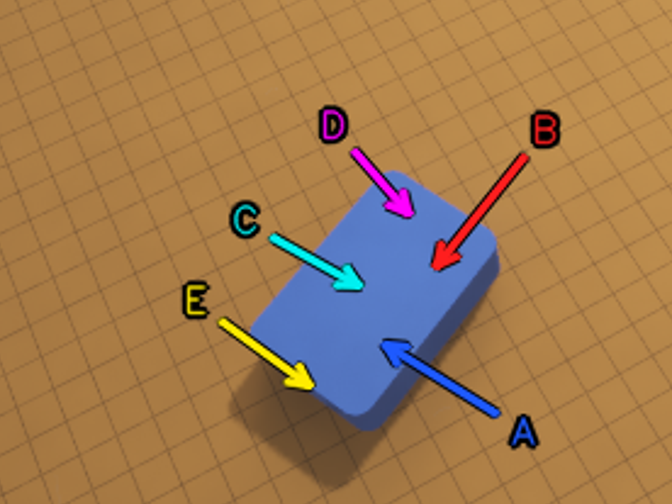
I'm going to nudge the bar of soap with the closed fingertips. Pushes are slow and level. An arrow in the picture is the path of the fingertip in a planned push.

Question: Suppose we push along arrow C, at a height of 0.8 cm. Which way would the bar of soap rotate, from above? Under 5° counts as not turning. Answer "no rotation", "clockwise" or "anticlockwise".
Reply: no rotation
